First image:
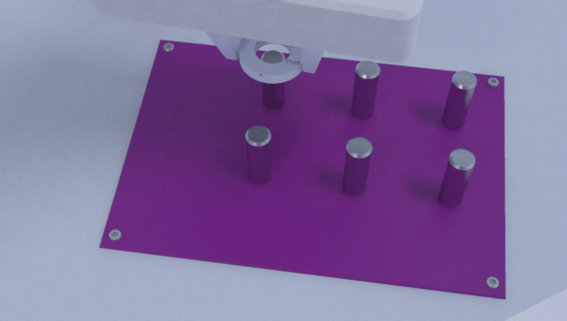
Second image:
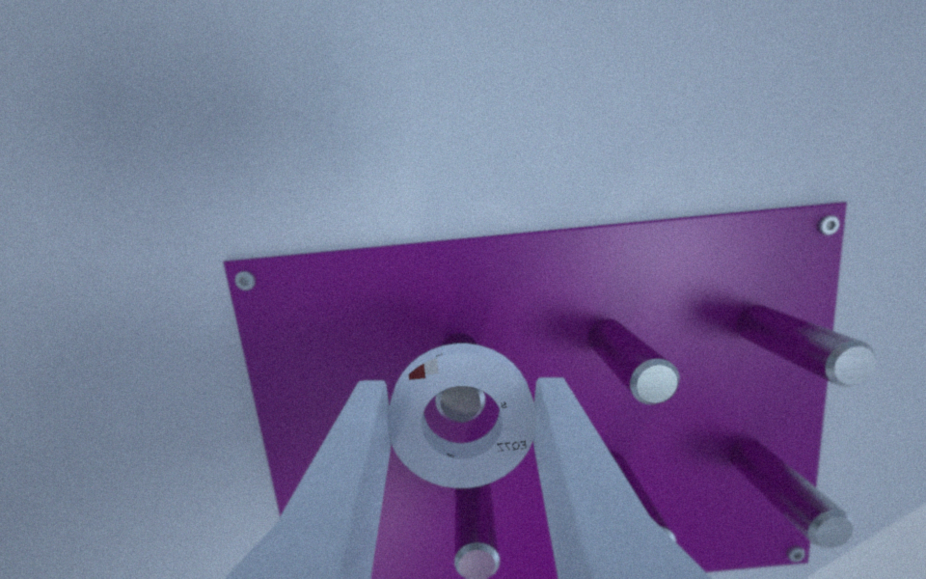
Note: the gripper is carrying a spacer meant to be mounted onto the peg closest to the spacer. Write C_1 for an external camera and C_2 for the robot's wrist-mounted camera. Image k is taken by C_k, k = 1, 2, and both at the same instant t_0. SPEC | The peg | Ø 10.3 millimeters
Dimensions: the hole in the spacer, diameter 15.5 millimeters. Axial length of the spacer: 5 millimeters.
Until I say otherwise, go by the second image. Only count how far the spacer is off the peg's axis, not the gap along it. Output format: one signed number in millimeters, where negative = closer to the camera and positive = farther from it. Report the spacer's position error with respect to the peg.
0.9
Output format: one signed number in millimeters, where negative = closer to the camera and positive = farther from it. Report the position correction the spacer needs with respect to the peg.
-0.9
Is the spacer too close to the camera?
No.
